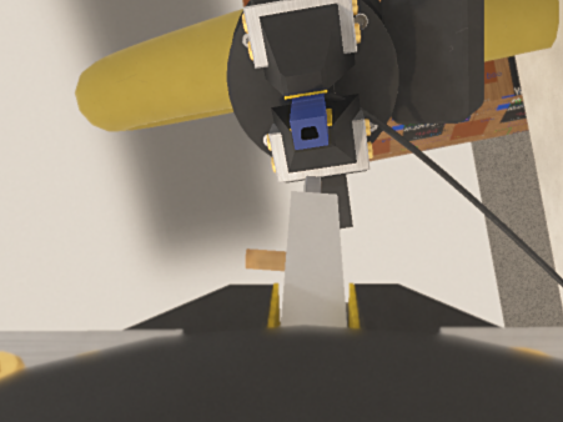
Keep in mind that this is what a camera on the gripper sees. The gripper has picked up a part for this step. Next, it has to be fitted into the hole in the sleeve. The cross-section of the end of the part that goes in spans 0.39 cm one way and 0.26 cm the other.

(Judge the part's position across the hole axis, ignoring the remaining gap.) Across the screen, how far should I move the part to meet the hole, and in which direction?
1.0 mm to the left
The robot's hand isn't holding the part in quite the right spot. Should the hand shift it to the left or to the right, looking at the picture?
It should shift it to the left.
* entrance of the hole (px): (309,133)
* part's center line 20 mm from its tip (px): (312,227)
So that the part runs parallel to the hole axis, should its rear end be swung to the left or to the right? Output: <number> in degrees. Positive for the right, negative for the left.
0
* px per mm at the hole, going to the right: 3.9
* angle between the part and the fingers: 7°
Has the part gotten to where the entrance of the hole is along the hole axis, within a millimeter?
no
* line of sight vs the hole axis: 19°
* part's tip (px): (312,181)
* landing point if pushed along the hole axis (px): (313,134)
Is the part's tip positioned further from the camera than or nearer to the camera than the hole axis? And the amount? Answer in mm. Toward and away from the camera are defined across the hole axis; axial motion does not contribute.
further, 0.4 mm
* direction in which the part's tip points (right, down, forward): [-0.02, -0.61, 0.79]
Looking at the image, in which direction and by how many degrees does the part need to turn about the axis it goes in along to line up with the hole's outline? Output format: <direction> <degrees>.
counterclockwise 14
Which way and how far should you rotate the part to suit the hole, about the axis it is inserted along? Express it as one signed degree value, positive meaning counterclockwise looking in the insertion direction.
+14°
